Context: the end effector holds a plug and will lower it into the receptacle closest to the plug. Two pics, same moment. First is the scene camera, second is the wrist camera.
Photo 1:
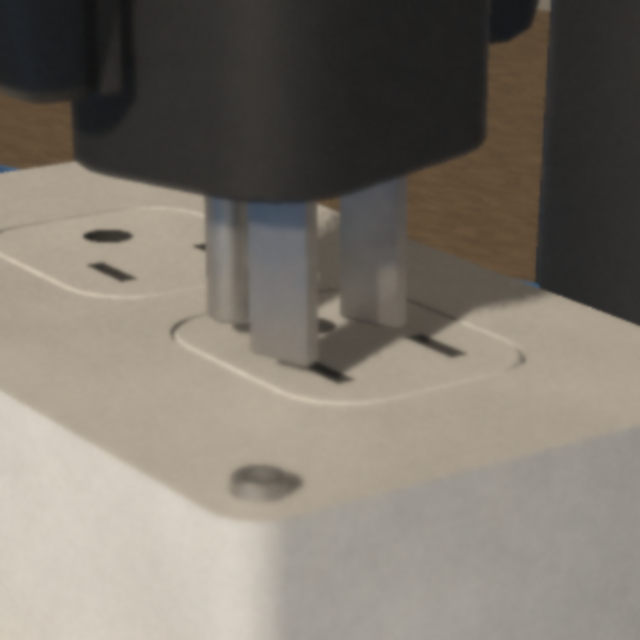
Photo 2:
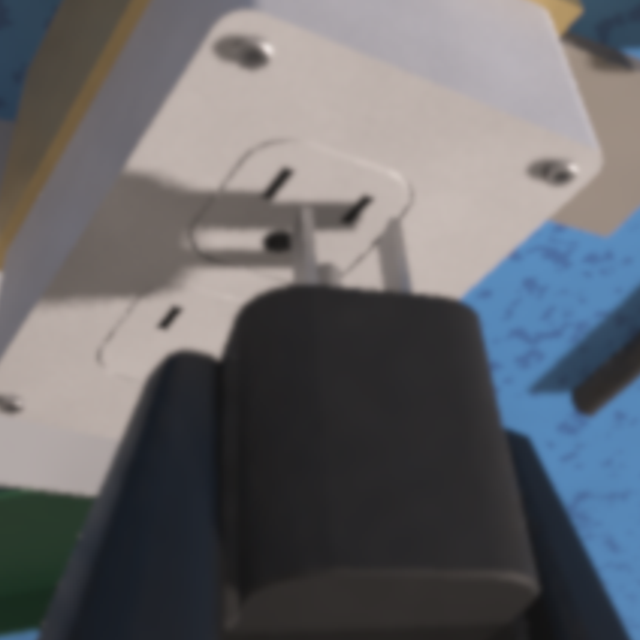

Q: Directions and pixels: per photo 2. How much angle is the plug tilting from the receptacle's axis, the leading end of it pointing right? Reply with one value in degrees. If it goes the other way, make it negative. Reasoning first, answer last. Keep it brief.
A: Leading end at (335, 246)
30 mm back along its center line: (355, 447)
If it were straight, that would be at (353, 444)
The difference has a component of 1.7 px right
At about 8.26 px/mm, that's 1.7 / 8.26 = 0.2 mm
Its back end leans asin(0.2 / 30) = 0° that way
So: 0

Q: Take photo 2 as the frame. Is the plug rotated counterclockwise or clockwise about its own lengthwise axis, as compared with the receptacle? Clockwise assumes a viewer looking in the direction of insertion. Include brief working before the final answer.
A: Across its leading end, its midline runs from (286, 241) to (382, 250)
Matched to the receptacle, that would run from (291, 233) to (376, 258)
So it's rolled about 15° counterclockwise
So: counterclockwise

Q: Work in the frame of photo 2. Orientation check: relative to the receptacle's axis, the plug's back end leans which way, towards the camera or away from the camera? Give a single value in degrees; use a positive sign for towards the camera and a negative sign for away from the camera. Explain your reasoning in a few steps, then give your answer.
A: If it were straight, the plug would be seen about 52° from end-on
It's seen about 54° from end-on
Its back end leans 54 - 52 = 2° away from the camera, so its leading end points towards the camera
So: -2

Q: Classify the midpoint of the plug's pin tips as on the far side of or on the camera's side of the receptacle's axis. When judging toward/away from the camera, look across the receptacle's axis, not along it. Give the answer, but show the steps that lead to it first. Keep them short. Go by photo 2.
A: Photo 2: leading end at (335, 246), receptacle at (299, 218)
Photo 1: leading end at (283, 329), receptacle at (346, 342)
Let g be the gap along the axis, d the offset away from photo 2's camera, and s the offset to the right in photo 2
s ≈ 4.7 mm
In photo 2 it looks 4.3 mm out along the axis: 0.77 g + 0.63 d - 0.01 s = 4.3
In photo 1 it looks -5.6 mm across the axis (right is positive): -0.94 d - 0.33 s = -5.6
Solving: g = 2.1 mm, d = 4.3 mm
So: far side

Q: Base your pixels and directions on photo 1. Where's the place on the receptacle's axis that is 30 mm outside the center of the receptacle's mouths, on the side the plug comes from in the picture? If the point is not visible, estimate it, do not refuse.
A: (355, 12)

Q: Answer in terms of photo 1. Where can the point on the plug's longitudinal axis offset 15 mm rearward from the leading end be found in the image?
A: (281, 166)

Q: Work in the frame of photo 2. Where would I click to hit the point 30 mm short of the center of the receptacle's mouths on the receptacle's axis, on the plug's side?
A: (312, 414)

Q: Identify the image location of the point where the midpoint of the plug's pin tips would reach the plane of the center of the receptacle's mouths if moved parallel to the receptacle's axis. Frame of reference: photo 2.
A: (334, 234)

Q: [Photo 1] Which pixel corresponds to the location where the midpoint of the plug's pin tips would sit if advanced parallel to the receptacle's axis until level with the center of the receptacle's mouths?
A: (283, 351)
